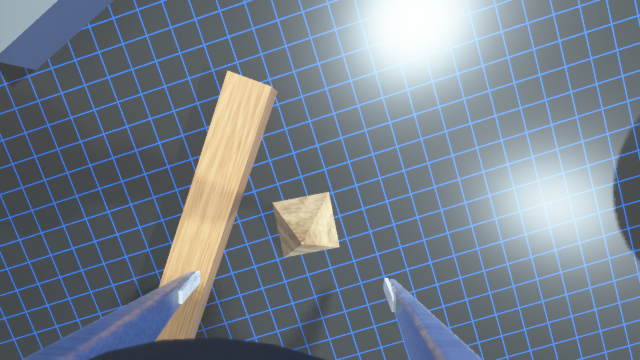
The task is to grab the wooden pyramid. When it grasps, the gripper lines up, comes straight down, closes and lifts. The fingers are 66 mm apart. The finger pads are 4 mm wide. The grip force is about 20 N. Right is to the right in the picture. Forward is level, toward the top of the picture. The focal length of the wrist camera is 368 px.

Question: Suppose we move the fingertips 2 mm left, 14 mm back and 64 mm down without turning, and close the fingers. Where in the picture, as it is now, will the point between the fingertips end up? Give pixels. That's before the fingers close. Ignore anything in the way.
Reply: [299, 257]

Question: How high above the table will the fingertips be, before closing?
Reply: 9 mm

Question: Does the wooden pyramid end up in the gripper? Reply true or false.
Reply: false
